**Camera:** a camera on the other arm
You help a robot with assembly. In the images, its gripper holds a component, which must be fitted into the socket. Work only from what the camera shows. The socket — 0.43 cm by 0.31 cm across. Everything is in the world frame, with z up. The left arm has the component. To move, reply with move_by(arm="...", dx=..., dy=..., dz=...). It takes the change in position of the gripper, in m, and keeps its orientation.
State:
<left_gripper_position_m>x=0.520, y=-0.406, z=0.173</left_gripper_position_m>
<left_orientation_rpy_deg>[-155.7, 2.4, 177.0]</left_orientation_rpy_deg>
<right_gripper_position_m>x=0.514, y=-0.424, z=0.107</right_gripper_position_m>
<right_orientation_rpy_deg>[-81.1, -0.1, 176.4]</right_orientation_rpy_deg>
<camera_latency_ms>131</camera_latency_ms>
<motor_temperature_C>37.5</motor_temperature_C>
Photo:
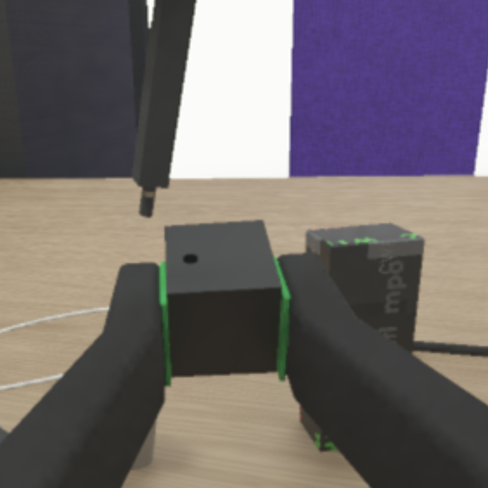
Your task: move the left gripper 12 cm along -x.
move_by(arm="left", dx=-0.120, dy=0.000, dz=0.000)
